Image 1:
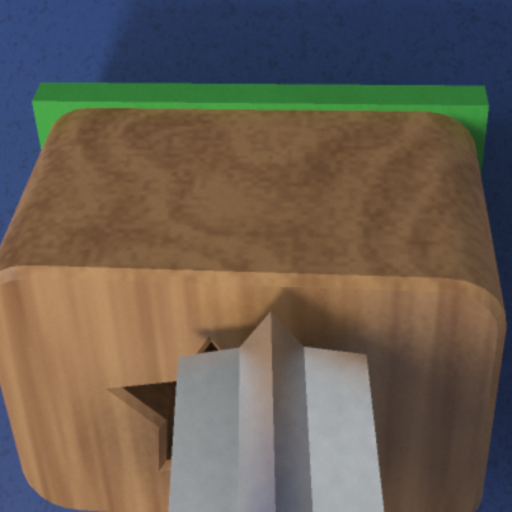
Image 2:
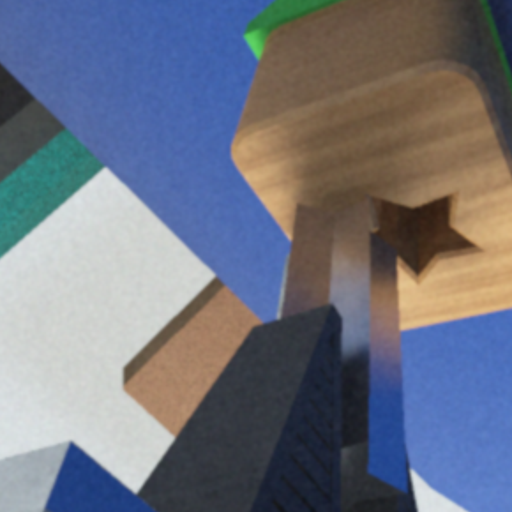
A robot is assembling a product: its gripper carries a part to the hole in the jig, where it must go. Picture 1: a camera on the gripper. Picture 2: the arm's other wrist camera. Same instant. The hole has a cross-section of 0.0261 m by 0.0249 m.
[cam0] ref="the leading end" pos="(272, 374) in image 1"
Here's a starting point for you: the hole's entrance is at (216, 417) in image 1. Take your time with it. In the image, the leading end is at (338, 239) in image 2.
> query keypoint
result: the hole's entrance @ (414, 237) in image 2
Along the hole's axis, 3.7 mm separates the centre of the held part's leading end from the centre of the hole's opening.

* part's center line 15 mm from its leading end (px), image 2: (335, 290)
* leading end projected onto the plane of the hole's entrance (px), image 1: (274, 352)
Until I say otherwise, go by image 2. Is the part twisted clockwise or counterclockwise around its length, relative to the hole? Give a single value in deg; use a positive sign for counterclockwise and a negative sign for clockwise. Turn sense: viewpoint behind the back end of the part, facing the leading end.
-1
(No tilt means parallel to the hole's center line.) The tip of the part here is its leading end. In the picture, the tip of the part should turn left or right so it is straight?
right
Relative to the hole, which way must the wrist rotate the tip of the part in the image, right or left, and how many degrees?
Right, 3 degrees
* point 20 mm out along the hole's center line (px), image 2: (413, 313)
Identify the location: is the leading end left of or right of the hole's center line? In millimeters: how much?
left, 15.6 mm
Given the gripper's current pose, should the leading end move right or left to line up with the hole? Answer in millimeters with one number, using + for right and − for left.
+15.6
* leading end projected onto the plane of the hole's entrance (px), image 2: (340, 226)
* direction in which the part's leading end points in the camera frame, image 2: [0.02, -0.65, 0.76]
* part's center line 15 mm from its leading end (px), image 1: (274, 483)
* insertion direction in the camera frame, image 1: [0.11, -0.56, 0.82]
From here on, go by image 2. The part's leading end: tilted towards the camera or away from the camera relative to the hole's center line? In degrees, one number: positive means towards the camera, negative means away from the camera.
-7
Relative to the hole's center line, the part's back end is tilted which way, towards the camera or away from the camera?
towards
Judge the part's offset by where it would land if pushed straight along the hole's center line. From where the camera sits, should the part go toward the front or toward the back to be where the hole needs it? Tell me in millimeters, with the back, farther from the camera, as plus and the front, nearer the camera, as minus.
+1.5 mm
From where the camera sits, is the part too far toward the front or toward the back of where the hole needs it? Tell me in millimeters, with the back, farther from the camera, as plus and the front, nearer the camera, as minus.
-1.5 mm
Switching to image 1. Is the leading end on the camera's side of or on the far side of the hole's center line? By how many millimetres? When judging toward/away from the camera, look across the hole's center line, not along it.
camera's side, 14.2 mm
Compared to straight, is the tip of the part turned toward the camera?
Yes
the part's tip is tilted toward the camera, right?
yes
